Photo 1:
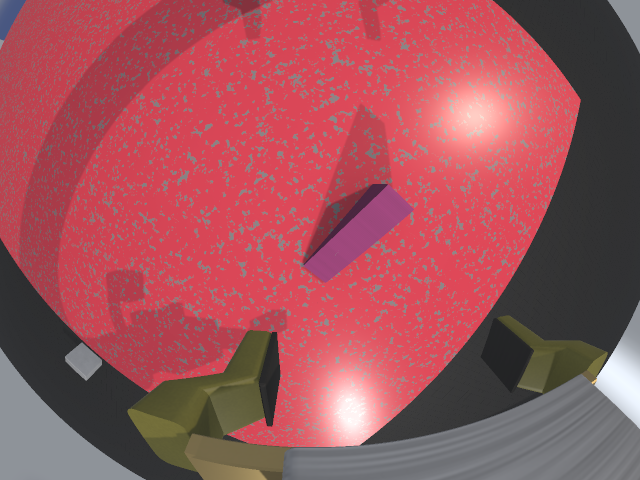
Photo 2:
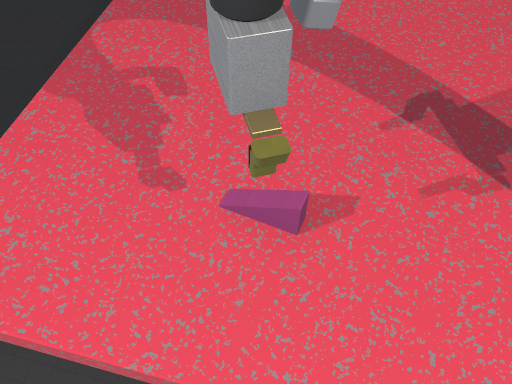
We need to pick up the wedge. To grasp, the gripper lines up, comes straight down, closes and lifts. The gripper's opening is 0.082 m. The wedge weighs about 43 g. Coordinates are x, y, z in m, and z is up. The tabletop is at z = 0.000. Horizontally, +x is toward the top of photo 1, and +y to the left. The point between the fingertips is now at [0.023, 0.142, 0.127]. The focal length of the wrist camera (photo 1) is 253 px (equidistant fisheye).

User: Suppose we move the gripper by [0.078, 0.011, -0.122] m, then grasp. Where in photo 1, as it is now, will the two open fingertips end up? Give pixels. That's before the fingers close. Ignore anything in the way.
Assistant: [283, 154] and [390, 158]

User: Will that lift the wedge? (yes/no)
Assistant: no

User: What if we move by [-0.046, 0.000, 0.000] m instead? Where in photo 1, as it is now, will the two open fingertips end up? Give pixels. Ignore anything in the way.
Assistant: [288, 429] and [456, 411]

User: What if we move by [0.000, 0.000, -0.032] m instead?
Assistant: [287, 311] and [452, 305]
